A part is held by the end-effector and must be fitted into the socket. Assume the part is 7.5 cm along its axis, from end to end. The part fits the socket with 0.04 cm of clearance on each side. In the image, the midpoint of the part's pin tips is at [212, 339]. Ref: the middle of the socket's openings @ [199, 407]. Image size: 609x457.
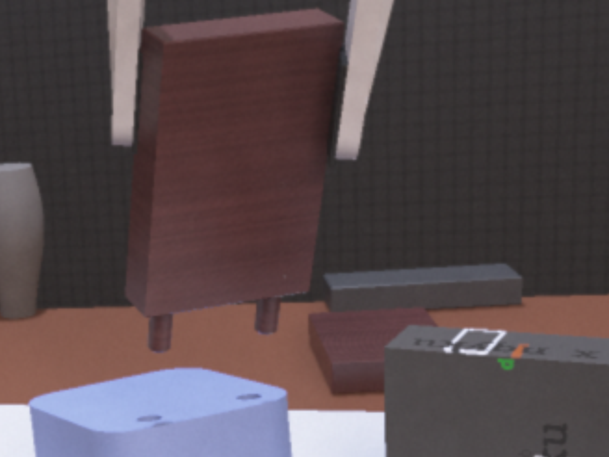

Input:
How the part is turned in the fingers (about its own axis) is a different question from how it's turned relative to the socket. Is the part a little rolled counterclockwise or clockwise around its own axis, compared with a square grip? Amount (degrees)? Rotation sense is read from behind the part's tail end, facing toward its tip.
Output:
Counterclockwise, 28 deg
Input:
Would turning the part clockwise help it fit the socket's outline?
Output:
No.
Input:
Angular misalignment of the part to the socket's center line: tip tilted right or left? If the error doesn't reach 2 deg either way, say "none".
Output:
Left
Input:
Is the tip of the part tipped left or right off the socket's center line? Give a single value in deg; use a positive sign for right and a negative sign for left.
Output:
-9
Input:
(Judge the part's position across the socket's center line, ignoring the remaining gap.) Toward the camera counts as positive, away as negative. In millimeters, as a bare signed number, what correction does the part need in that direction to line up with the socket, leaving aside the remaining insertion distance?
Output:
-6.3
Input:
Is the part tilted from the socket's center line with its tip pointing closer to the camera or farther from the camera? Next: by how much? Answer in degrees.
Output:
Farther, 19 deg
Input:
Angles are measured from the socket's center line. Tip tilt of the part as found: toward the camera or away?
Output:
As found, the tip is tilted 19° away from the camera.
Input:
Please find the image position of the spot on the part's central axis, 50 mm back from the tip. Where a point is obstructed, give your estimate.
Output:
[232, 138]
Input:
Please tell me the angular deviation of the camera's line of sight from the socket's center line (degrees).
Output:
77 deg
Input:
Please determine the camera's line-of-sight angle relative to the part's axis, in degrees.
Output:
61 deg
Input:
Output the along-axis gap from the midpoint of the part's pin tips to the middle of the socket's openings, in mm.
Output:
17.5 mm
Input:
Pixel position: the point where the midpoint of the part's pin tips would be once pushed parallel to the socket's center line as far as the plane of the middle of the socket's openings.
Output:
[219, 411]
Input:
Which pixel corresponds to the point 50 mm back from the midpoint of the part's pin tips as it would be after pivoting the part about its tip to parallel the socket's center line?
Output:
[191, 124]
